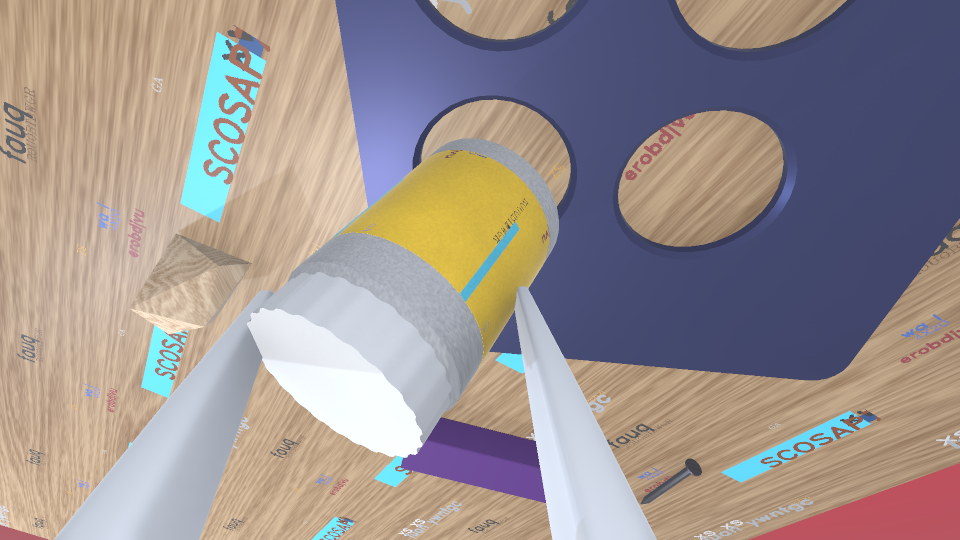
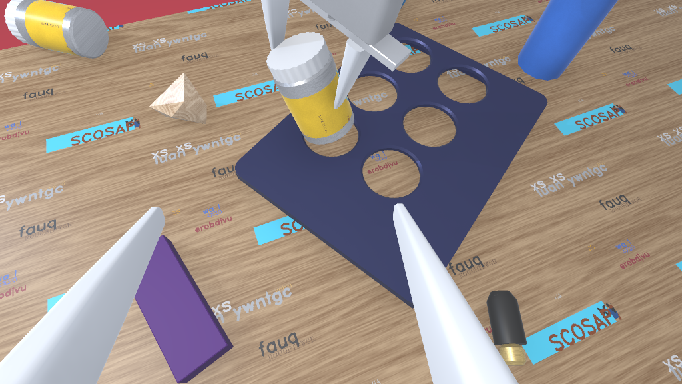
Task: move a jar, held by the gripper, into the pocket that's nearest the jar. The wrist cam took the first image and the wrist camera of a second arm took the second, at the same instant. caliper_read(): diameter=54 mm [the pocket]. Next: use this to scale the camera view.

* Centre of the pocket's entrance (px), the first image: (493, 178)
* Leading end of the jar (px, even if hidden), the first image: (489, 207)
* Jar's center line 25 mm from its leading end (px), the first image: (452, 250)
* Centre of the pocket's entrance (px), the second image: (331, 132)
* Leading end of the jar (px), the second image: (328, 126)
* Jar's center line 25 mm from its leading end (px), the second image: (319, 105)
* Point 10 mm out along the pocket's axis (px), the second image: (331, 125)
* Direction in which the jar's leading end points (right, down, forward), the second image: [0.30, 0.58, 0.75]
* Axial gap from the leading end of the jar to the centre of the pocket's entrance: 13.3 mm
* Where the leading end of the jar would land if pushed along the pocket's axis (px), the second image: (328, 134)
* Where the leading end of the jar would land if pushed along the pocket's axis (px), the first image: (492, 188)
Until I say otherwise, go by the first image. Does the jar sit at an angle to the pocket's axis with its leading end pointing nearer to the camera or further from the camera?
Nearer
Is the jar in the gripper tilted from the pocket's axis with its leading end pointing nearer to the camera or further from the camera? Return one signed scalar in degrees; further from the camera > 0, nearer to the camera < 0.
-7
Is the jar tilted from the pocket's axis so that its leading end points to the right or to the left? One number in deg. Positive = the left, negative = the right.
-20
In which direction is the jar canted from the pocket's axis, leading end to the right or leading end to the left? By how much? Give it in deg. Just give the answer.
Right, 20°
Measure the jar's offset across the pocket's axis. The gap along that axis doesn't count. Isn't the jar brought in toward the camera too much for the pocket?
No
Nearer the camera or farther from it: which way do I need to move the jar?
Nearer the camera.
